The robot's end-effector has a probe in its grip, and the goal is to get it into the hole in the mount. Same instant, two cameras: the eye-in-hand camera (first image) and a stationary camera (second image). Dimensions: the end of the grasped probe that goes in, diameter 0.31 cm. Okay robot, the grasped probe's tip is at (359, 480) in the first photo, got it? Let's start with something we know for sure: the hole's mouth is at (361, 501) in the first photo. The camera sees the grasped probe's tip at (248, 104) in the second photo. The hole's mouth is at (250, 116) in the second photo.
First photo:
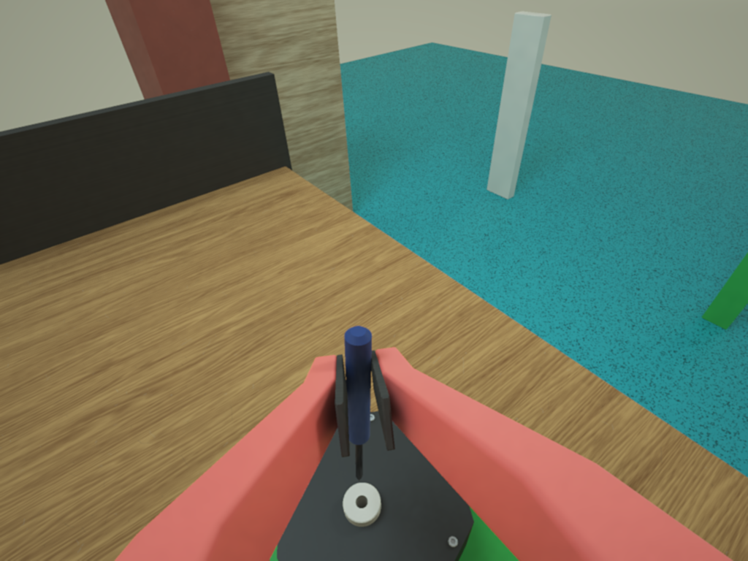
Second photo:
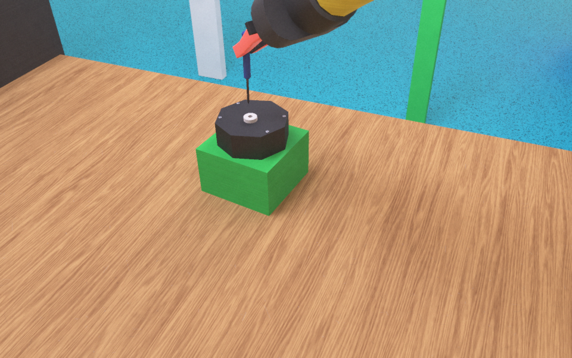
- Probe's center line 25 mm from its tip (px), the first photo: (358, 450)
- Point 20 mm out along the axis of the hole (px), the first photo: (358, 484)
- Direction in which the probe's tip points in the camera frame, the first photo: [-0.02, 0.80, 0.60]
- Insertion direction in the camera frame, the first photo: [0.04, 0.75, 0.66]
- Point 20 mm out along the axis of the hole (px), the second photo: (249, 102)
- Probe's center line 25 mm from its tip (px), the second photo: (247, 85)
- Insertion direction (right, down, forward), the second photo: [0.02, 0.79, 0.61]
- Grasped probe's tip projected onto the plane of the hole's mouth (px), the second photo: (249, 115)
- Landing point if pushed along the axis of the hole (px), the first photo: (361, 495)
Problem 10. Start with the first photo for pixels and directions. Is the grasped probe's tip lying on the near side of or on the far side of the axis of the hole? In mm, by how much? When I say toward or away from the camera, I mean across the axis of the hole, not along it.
Far side, 3 mm
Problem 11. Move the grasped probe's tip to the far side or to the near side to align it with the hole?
Near side
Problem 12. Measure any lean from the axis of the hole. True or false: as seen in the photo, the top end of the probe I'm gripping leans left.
False
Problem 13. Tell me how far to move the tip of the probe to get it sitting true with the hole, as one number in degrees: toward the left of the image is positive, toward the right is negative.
-4°
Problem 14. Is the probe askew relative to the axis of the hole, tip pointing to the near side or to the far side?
Near side
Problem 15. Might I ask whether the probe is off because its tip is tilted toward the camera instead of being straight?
Yes
